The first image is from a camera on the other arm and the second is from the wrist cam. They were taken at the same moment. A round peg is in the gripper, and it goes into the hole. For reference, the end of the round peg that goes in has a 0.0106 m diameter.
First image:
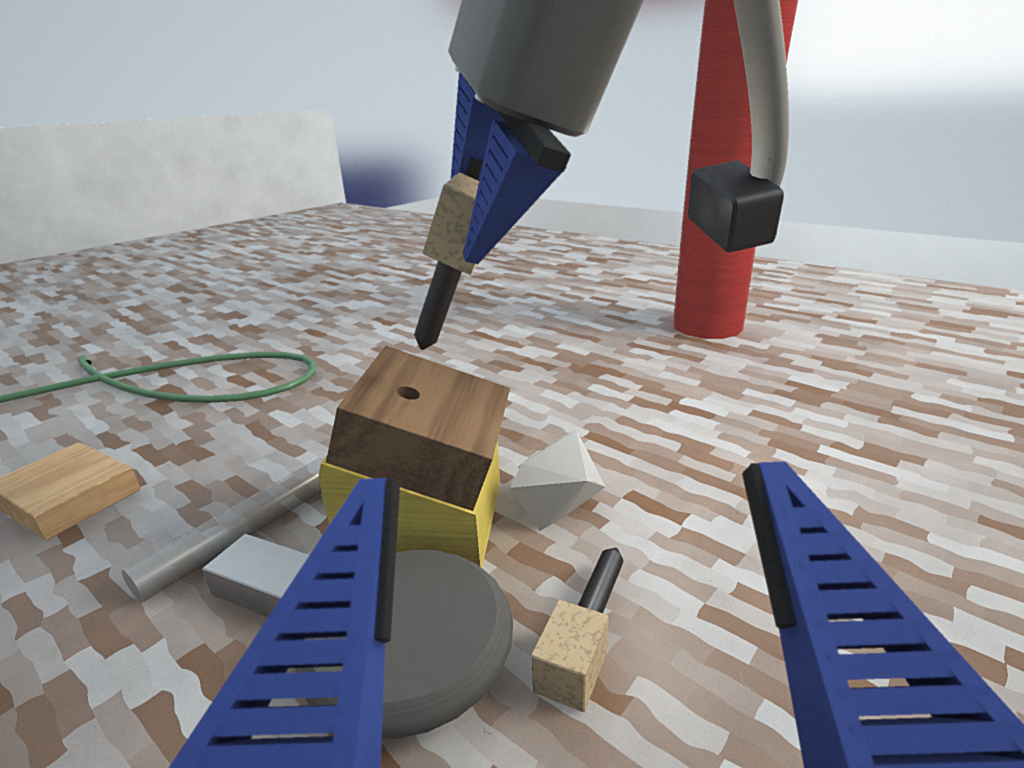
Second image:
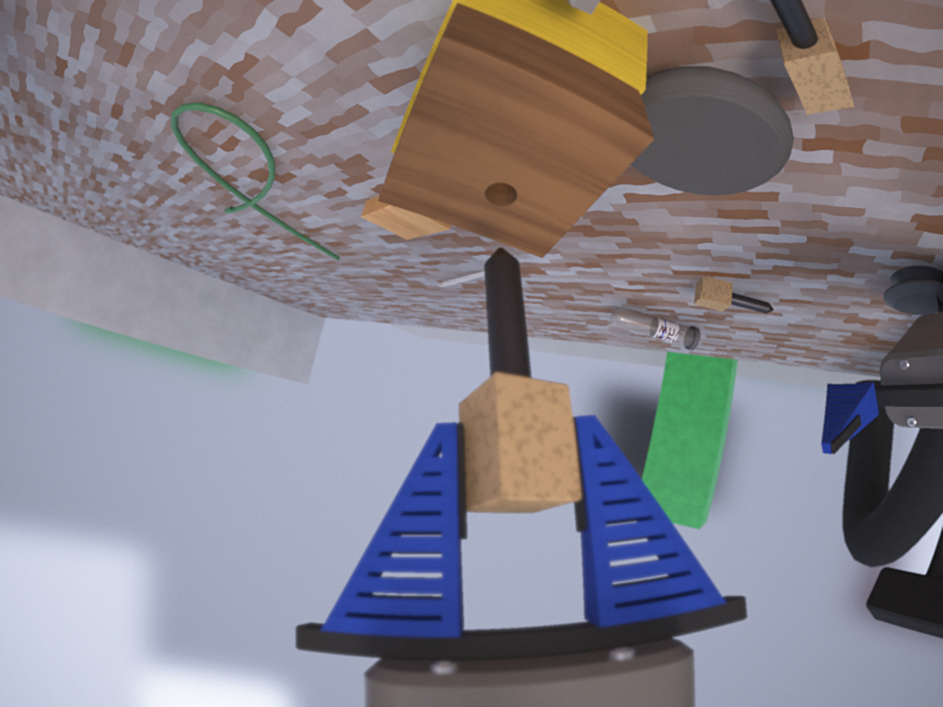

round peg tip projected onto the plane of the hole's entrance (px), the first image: (409, 394)
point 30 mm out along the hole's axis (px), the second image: (494, 263)
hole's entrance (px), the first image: (408, 392)
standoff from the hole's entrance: 0.0249 m
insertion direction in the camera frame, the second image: [0.10, -0.89, 0.45]
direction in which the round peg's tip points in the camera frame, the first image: [-0.36, 0.75, 0.55]
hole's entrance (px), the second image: (501, 194)
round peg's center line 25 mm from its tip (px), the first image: (438, 301)
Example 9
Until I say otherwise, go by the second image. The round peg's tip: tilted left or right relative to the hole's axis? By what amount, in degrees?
8° left
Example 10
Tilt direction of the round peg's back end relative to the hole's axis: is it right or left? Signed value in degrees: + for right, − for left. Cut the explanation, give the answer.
8
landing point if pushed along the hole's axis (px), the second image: (505, 194)
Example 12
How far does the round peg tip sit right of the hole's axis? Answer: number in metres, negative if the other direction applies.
0.0014
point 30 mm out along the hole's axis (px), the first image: (423, 336)
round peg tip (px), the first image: (421, 348)
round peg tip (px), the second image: (500, 249)
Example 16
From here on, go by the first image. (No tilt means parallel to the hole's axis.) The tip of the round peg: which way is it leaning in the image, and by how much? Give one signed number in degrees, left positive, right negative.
3°
